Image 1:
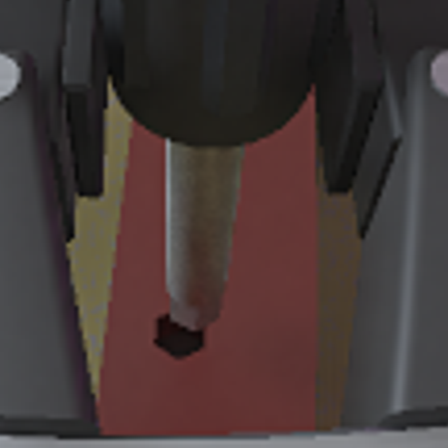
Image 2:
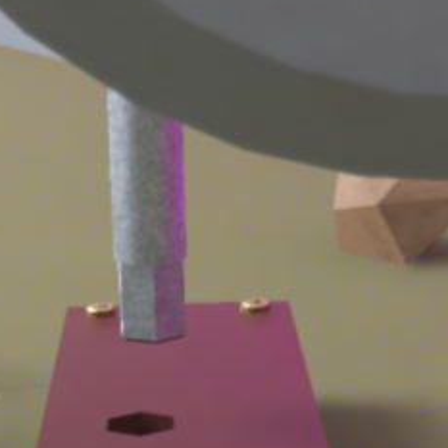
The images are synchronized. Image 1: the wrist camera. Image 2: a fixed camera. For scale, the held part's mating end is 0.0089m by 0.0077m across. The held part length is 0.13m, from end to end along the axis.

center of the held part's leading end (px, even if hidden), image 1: [194, 307]
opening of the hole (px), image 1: [180, 333]
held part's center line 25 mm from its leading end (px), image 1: [199, 233]
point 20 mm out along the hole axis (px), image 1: [182, 283]
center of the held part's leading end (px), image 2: [153, 335]
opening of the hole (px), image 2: [140, 423]
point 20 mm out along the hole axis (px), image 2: [134, 268]
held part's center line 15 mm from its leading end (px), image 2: [149, 216]
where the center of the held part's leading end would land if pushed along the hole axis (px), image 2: [156, 423]
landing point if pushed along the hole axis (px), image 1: [192, 334]
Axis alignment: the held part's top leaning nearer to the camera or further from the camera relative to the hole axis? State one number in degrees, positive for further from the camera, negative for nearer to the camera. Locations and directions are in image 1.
0
